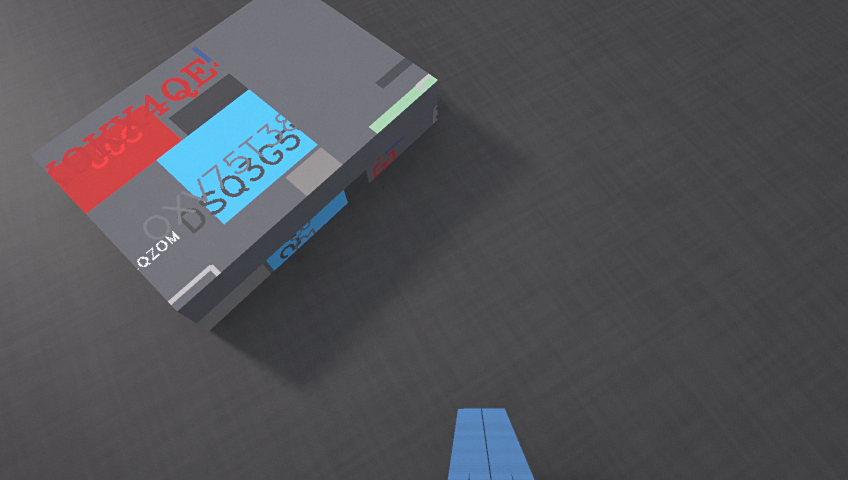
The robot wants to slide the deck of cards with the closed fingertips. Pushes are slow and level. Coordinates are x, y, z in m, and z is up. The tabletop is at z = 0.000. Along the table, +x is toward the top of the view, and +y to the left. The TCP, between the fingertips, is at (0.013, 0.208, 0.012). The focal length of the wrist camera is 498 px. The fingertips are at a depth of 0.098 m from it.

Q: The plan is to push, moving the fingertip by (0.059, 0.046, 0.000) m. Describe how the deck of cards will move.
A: It slides along with almost no turn.

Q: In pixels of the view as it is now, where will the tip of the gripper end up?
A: (282, 164)

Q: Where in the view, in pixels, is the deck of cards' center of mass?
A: (251, 136)

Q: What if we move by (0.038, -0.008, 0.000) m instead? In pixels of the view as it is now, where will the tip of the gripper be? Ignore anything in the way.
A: (509, 240)
